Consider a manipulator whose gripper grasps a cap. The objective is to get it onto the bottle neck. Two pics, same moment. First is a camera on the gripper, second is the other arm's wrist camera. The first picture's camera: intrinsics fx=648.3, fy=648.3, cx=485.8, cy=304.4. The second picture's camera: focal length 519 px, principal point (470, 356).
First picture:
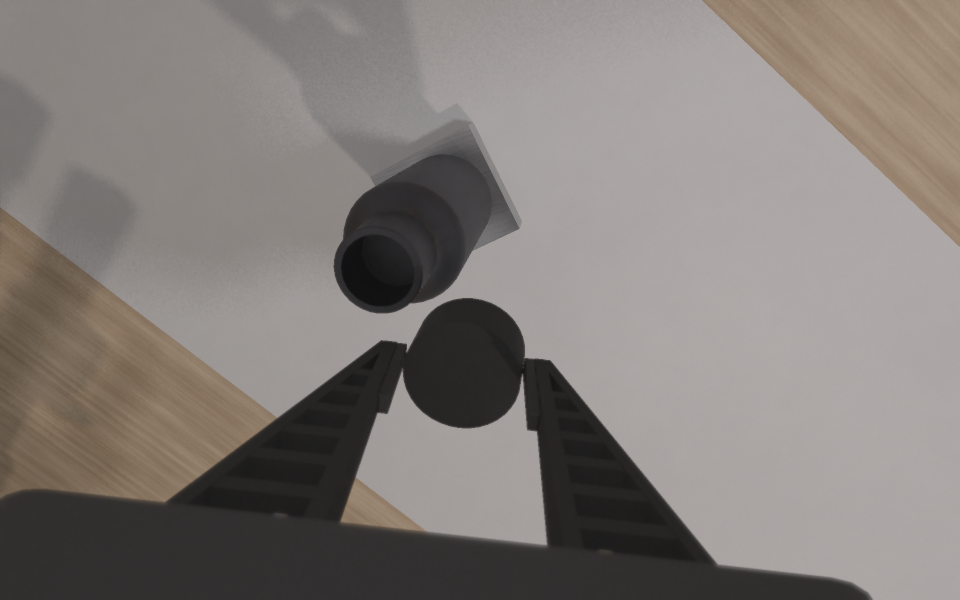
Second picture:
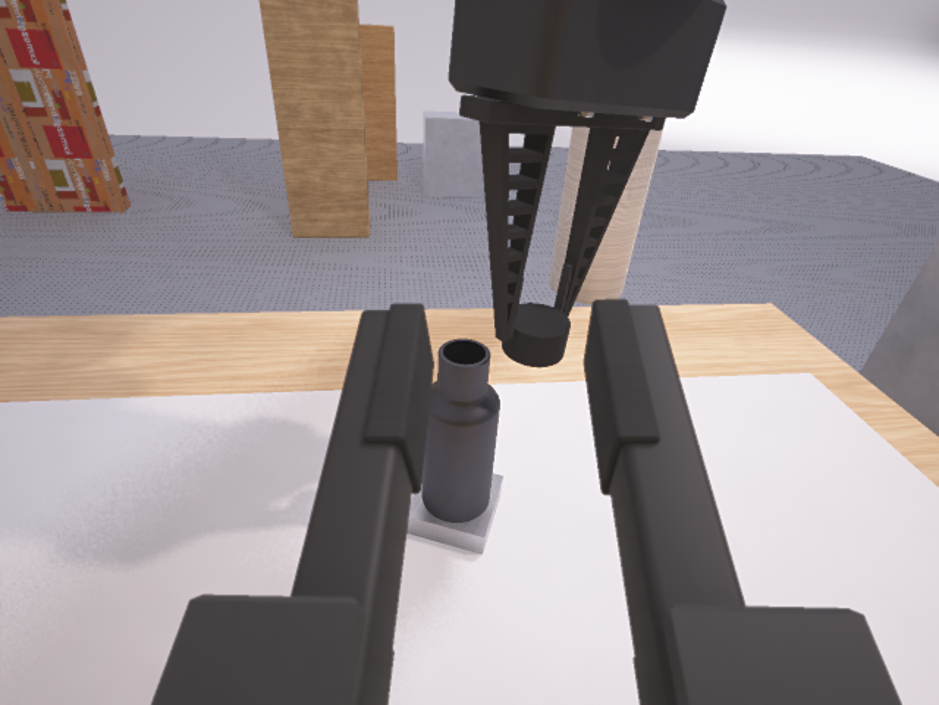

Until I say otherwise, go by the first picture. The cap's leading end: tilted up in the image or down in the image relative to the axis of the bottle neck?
up
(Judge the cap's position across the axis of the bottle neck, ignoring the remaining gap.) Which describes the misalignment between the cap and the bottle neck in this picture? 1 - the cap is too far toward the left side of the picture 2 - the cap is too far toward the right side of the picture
2
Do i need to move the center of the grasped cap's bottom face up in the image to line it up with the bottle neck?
yes
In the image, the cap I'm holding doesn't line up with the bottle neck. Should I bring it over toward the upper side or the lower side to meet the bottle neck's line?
upper
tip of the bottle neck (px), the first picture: (377, 271)
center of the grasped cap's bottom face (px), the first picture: (470, 348)
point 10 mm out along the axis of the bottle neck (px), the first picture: (365, 283)
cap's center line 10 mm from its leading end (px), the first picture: (464, 366)
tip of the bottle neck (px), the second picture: (464, 352)
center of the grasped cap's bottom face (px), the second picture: (532, 348)
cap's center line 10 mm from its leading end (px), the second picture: (536, 330)
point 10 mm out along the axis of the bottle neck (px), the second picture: (465, 332)
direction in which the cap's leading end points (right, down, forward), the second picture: [-0.09, 0.81, 0.58]
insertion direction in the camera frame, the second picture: [-0.06, 0.82, 0.56]
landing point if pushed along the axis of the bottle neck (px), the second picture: (532, 350)
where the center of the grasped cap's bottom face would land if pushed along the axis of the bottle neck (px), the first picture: (471, 347)
